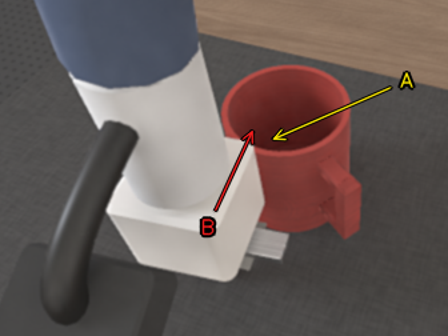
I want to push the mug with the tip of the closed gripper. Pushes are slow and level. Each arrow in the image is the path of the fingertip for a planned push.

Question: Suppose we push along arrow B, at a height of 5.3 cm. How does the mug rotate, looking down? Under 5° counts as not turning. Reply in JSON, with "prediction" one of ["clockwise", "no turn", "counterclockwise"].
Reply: {"prediction": "clockwise"}
